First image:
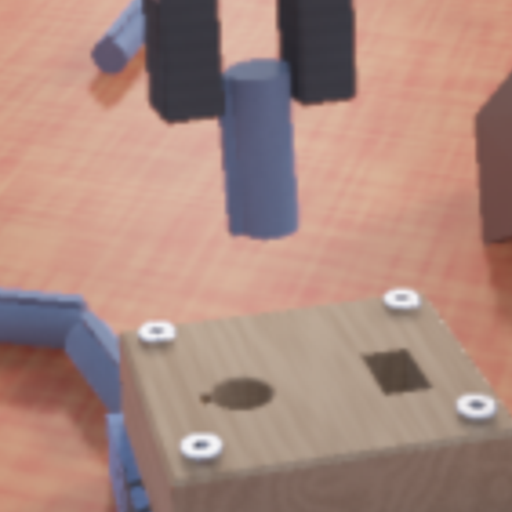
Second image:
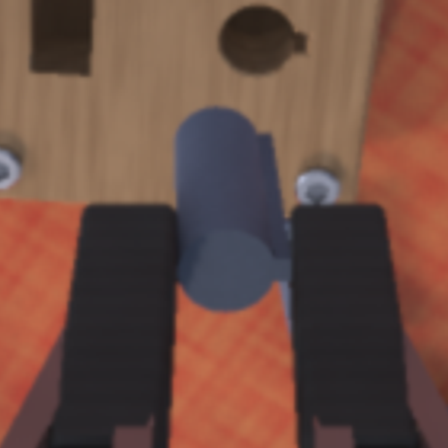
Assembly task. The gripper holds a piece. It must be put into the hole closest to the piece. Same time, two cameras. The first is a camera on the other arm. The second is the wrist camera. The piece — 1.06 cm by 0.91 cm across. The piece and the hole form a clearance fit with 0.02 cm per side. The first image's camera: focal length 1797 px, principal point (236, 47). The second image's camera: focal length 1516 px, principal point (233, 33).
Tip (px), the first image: (269, 227)
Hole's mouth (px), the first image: (242, 393)
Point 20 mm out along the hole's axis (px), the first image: (237, 272)
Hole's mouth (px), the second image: (257, 40)
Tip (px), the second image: (216, 143)
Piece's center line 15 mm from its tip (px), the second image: (222, 217)
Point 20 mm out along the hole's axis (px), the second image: (261, 115)
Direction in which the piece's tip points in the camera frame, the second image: [-0.05, -0.42, 0.91]
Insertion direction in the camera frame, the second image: [-0.01, -0.41, 0.91]
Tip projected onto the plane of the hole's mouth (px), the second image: (217, 41)
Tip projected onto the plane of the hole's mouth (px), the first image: (273, 387)
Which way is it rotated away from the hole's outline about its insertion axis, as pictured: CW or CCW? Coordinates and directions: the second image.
CCW
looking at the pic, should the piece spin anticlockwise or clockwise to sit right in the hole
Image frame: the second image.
clockwise
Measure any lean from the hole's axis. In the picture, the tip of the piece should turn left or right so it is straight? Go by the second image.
right
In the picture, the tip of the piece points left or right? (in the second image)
left
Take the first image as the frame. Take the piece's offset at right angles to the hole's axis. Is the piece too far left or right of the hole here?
right
